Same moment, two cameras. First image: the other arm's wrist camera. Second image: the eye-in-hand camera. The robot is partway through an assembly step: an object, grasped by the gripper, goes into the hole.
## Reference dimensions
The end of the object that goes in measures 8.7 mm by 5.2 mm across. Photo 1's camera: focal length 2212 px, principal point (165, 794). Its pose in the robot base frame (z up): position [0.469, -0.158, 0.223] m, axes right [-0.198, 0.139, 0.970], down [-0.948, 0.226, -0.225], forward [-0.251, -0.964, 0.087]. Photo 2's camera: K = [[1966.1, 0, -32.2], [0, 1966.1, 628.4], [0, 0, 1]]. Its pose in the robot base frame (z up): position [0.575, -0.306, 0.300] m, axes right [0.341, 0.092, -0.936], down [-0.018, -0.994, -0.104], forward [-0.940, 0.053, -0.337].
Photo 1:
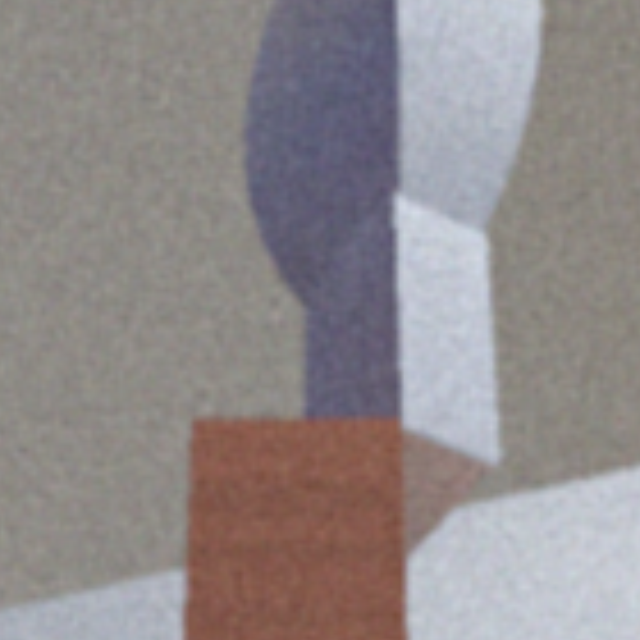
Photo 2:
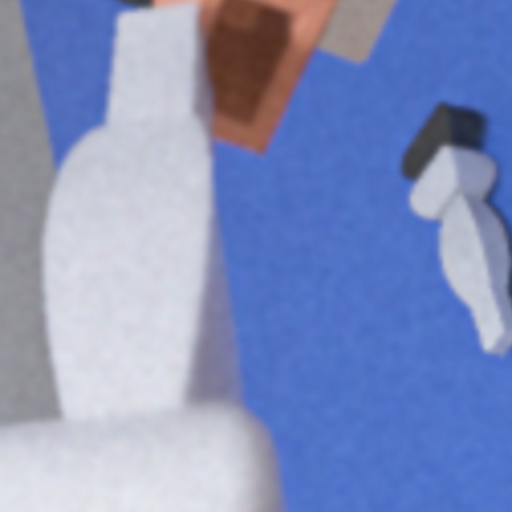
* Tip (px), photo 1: (399, 501)
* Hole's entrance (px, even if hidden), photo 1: (295, 508)
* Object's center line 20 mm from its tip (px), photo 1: (391, 211)
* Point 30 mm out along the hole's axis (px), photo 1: (297, 86)
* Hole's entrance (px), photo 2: (239, 62)
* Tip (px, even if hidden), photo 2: (167, 64)
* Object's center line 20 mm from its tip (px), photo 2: (157, 219)
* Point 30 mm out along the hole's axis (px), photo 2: (237, 306)
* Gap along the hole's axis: 1.5 mm
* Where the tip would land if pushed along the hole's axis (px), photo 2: (168, 54)
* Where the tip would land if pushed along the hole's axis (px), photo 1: (400, 526)
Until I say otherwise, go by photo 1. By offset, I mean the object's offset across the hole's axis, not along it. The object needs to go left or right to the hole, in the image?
Left
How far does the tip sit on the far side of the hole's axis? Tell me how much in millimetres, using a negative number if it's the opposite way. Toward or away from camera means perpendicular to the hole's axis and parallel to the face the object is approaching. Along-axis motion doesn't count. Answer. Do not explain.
1.4
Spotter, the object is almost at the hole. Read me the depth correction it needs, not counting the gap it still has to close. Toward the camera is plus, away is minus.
+1.4 mm
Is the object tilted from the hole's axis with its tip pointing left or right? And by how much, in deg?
0 degrees
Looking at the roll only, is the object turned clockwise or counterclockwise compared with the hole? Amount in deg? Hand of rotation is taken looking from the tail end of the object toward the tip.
30 degrees counterclockwise
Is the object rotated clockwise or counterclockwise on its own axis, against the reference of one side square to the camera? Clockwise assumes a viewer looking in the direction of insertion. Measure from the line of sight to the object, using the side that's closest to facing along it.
Counterclockwise
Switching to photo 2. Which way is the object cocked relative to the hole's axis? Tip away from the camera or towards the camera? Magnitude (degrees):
0 degrees
